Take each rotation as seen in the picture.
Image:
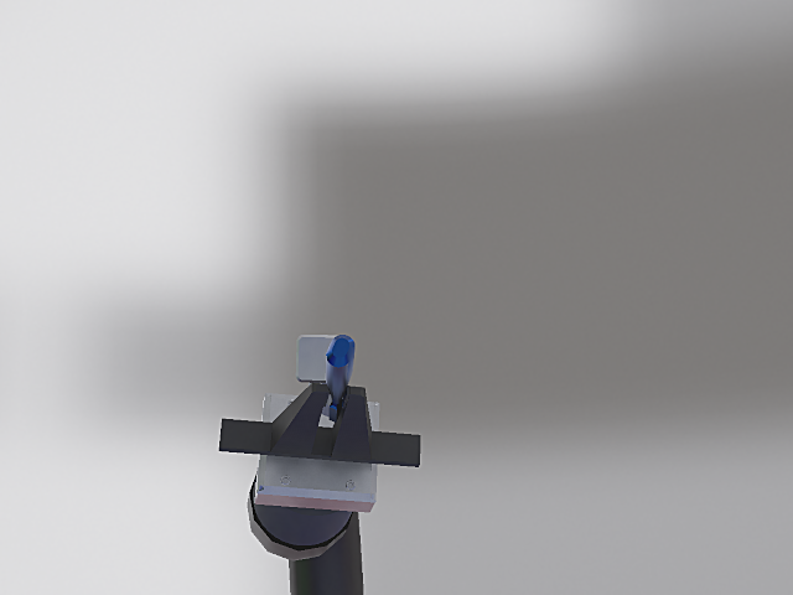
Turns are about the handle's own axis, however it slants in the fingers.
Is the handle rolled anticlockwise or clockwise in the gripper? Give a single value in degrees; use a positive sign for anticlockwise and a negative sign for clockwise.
-20
